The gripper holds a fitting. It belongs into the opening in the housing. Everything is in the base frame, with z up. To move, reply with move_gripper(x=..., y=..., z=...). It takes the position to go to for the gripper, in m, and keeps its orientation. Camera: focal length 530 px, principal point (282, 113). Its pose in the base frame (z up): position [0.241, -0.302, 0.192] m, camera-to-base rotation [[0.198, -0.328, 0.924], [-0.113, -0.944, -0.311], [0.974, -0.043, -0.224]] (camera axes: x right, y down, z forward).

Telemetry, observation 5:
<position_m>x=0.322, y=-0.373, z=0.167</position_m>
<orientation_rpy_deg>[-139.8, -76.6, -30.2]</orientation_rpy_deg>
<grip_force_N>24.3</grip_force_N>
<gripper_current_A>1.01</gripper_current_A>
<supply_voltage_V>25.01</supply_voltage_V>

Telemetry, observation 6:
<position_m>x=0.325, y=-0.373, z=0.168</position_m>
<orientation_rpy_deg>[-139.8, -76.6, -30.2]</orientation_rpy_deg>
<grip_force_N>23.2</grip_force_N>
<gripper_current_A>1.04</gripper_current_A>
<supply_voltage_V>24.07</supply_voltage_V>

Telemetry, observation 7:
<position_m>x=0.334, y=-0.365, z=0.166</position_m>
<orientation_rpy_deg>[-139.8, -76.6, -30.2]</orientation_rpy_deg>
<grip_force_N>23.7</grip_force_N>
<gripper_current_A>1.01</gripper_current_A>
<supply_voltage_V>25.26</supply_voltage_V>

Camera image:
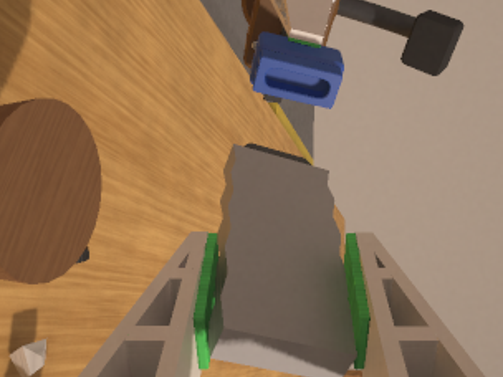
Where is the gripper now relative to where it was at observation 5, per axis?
x=0.012, y=0.008, z=-0.001

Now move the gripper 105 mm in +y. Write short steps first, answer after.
Now at x=0.334, y=-0.365, z=0.166
Move by x=0.000, y=0.105, z=0.000
x: 0.334 + 0.000 = 0.334
y: -0.365 + 0.105 = -0.260
z: 0.166 + 0.000 = 0.166
=> move_gripper(x=0.334, y=-0.260, z=0.166)

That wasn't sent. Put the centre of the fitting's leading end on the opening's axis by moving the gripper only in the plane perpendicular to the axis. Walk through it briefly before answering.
Now at x=0.334, y=-0.365, z=0.166
Move by x=0.003, y=-0.010, z=0.006
x: 0.334 + 0.003 = 0.337
y: -0.365 - 0.010 = -0.375
z: 0.166 + 0.006 = 0.172
=> move_gripper(x=0.337, y=-0.375, z=0.172)

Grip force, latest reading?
23.7 N
